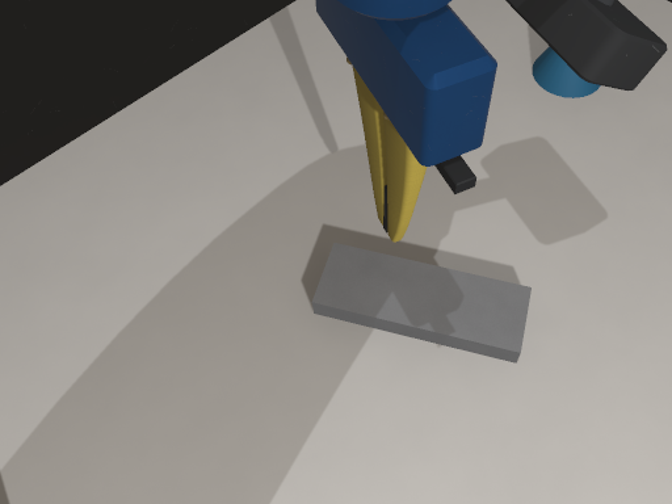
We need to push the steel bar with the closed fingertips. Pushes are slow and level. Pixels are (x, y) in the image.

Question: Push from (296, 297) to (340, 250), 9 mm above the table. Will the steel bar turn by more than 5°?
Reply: Yes
